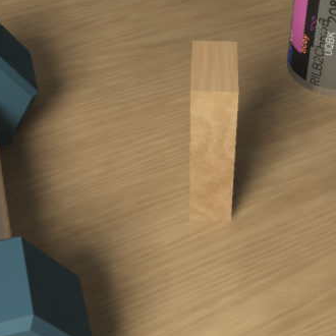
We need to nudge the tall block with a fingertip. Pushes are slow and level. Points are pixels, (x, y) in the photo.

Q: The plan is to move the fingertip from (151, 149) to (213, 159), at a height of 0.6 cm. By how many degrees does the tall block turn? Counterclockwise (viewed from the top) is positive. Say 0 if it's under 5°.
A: -38
